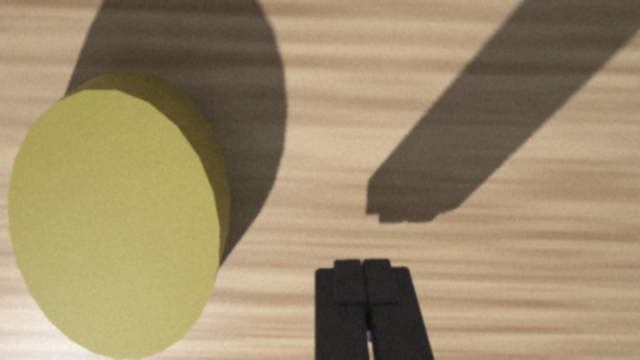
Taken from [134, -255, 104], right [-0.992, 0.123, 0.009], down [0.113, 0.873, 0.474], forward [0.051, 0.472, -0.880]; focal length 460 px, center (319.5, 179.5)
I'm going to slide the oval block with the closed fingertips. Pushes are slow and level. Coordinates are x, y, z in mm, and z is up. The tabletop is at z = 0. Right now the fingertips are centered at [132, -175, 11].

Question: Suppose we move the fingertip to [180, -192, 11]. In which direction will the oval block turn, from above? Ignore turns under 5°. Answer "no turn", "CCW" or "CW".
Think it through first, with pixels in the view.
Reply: The push goes from [361, 278] to [162, 244].
In the view, it goes mostly left.
The center of mass is at [127, 228]. Projected to the push's height, it's at [122, 236].
The push's line passes through the center of mass.
Pushing left, through the center of mass, slides it with almost no turn.
Answer: no turn
